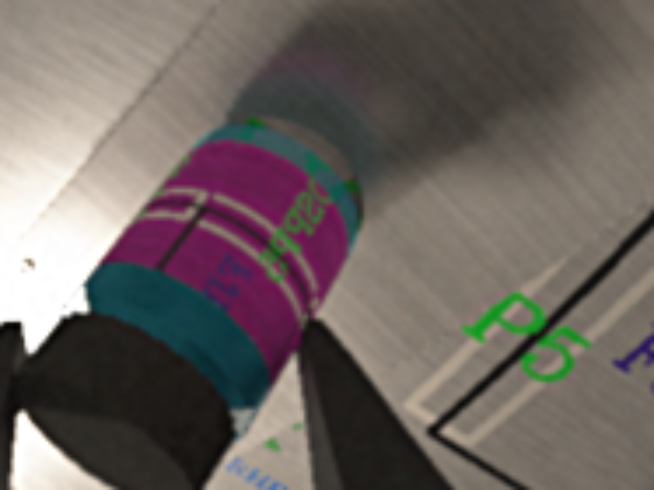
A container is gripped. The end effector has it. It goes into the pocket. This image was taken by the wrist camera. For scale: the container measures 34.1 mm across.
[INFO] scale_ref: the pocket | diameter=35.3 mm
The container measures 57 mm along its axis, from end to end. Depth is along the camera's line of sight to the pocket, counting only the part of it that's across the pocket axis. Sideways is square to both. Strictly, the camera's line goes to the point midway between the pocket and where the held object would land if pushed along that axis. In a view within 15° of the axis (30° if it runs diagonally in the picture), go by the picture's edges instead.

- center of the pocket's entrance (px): (272, 202)
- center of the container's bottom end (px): (275, 194)
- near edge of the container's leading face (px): (301, 142)
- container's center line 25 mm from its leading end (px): (207, 292)
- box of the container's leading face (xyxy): [203, 127, 351, 255]
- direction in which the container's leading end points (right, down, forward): [0.52, -0.65, 0.55]
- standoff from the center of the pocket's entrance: 6 mm
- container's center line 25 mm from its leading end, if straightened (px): (232, 271)
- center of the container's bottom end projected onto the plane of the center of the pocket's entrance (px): (283, 179)
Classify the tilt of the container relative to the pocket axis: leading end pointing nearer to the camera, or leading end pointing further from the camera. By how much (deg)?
nearer, 17.0°
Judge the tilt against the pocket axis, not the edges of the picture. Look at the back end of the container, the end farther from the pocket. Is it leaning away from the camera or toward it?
Away
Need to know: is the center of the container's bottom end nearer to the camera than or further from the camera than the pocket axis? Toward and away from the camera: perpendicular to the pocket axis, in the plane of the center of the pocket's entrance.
nearer
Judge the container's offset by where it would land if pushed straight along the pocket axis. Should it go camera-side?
No.
